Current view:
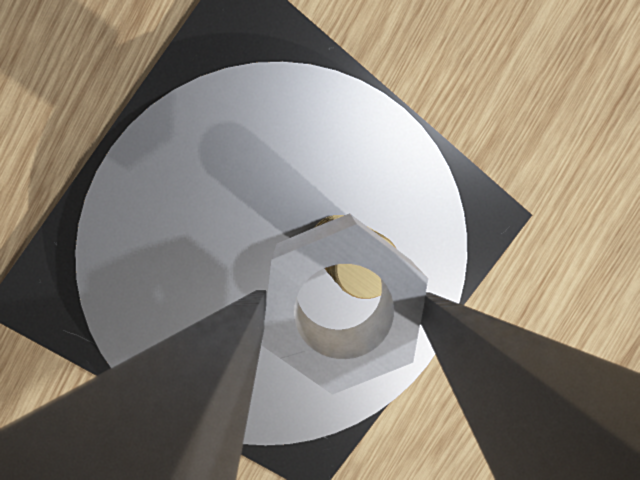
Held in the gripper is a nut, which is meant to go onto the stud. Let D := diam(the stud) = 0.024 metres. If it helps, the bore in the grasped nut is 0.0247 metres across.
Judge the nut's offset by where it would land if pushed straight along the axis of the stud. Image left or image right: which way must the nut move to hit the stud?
Image right
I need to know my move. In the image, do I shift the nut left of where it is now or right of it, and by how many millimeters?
Right of it, 15.3 mm
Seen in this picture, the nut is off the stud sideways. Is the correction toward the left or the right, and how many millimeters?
Toward the right, 15.3 mm
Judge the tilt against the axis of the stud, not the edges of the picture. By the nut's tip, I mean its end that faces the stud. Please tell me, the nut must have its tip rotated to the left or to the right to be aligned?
To the left.
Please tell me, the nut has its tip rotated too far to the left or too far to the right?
Too far to the right.
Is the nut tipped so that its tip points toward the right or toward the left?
Its tip points toward the right.
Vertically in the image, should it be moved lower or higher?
Higher
